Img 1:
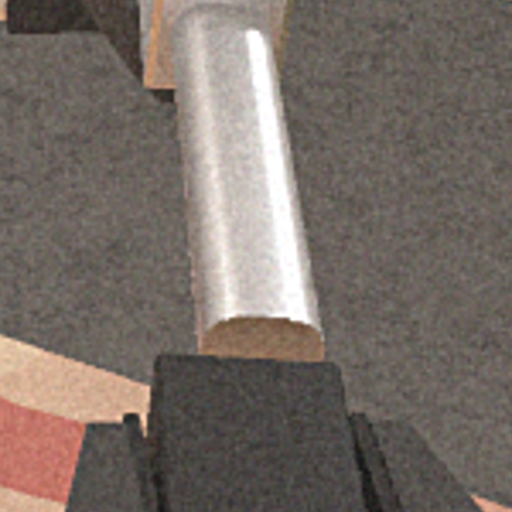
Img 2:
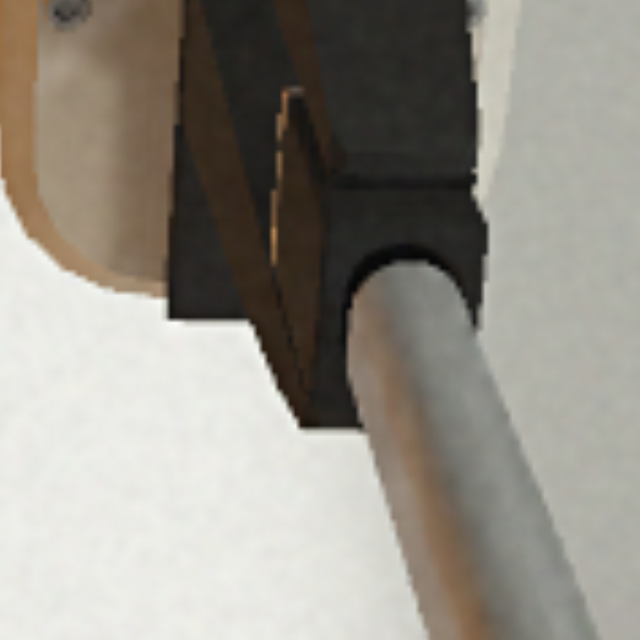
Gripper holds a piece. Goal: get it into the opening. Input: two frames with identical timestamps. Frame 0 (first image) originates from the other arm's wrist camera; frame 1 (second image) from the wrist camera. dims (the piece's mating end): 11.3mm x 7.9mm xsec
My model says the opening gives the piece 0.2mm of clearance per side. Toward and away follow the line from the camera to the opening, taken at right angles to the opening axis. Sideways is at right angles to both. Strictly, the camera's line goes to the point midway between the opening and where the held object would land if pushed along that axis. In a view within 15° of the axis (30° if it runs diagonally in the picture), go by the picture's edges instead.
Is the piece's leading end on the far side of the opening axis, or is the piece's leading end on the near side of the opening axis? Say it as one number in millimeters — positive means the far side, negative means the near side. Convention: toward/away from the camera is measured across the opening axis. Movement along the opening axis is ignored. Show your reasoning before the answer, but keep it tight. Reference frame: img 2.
Img 2: tip at [404, 336], opening at [398, 320]
Img 1: tip at [261, 351], opening at [238, 410]
Let g be the gap along the axis, d the offset away from img 2's camera, and s the offset to the right in img 2
s ≈ 0.0 mm
In img 2 it looks 1.2 mm out along the axis: 0.4 g + 0.92 d = 1.2
In img 1 it looks 5.1 mm out along the axis: 0.63 g + 0.44 d + 0.64 s = 5.1
Solving: g = 10.3 mm, d = -3.2 mm
So: -3.2
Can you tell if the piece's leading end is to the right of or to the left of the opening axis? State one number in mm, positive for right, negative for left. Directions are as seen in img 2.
0.0
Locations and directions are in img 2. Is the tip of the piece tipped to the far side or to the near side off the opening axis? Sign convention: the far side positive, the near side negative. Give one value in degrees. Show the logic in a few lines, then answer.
If it were straight, the piece would be seen about 24° from end-on
It's seen about 24° from end-on
Its tail end leans 24 - 24 = 0°
So: 0
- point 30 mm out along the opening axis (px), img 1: [217, 221]
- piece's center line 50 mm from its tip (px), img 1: [226, 82]
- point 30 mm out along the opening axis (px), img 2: [458, 491]
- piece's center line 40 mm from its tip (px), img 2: [494, 591]
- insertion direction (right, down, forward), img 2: [0.05, -0.49, 0.87]
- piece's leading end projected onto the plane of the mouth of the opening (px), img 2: [385, 283]
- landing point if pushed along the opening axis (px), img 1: [271, 423]
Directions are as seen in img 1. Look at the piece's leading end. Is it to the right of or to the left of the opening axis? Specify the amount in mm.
right, 2.6 mm
